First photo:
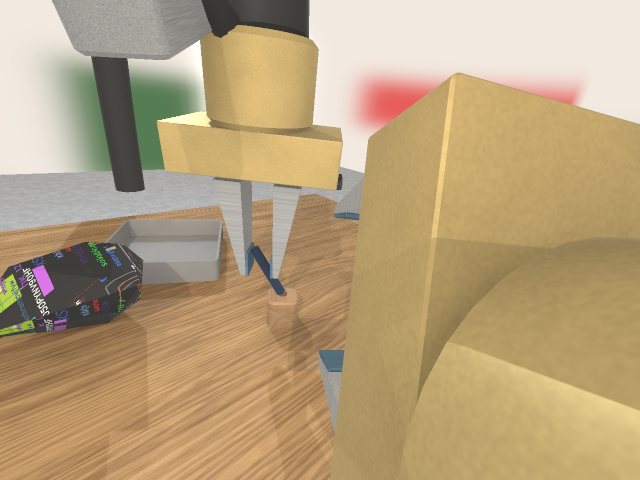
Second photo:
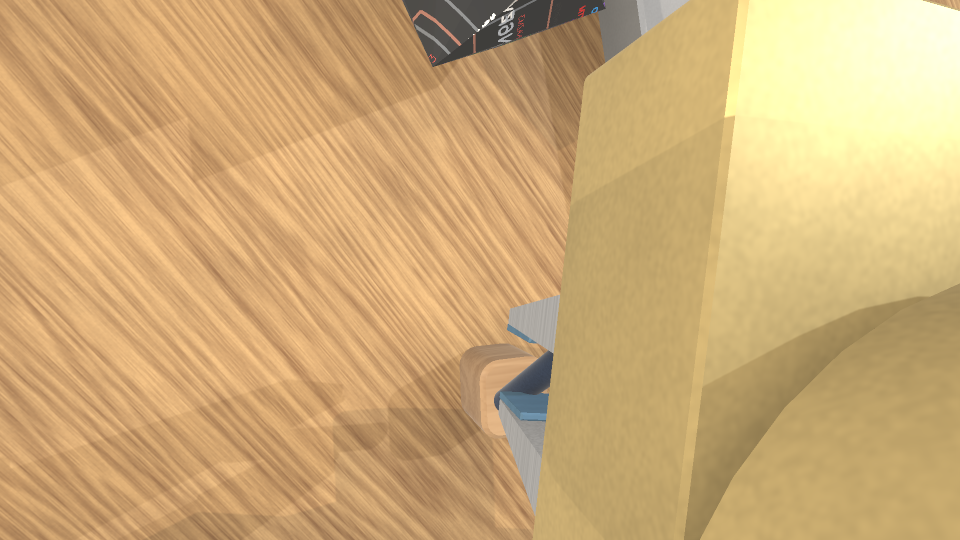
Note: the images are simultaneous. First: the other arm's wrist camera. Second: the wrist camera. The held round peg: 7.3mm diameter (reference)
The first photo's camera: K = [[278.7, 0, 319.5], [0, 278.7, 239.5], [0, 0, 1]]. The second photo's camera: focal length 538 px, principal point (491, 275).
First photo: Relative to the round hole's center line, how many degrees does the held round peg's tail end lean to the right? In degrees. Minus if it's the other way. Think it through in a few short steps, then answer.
Tip at (281, 292)
30 mm back along its center line: (262, 262)
If it were straight, that would be at (283, 258)
The difference has a component of 20.7 px to the left
At about 1.37 px/mm, that's 20.7 / 1.37 = 15.1 mm
Its tail end leans asin(15.1 / 30) = 30° that way, so its tip points to the right
=> -30
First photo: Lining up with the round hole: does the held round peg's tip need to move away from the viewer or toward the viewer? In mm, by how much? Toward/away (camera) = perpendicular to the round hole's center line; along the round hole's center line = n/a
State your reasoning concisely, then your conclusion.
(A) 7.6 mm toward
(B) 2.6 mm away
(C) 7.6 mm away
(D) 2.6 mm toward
The first photo: tip at (281, 292), round hole at (282, 293)
The second photo: tip at (504, 402), round hole at (520, 397)
Let g be the gap along the axis, d the offset away from the first photo's camera, and s the offset to the right in the first photo
s ≈ -1.2 mm
In the first photo it looks 0.8 mm out along the axis: 0.82 g + 0.58 d = 0.8
In the second photo it looks 3.8 mm across the axis (down is positive): -0.62 d + 0.78 s = 3.8
Solving: g = 6.4 mm, d = -7.6 mm
=> C
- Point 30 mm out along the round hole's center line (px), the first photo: (284, 261)
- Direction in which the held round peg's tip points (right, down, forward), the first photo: [0.41, 0.83, 0.37]
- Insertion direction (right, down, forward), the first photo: [-0.11, 0.91, 0.40]
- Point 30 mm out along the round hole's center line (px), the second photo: (564, 429)
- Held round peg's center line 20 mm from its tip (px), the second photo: (530, 382)
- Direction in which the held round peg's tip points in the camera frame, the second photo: [-0.32, 0.45, 0.83]
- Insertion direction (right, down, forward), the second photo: [-0.33, -0.06, 0.94]
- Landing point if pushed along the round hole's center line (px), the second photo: (497, 396)
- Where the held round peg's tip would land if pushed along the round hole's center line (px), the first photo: (280, 299)
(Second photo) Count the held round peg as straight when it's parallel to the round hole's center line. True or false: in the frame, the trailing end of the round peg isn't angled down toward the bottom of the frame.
True
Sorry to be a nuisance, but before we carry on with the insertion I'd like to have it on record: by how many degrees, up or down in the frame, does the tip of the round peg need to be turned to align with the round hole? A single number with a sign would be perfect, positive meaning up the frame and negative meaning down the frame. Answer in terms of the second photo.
+30°
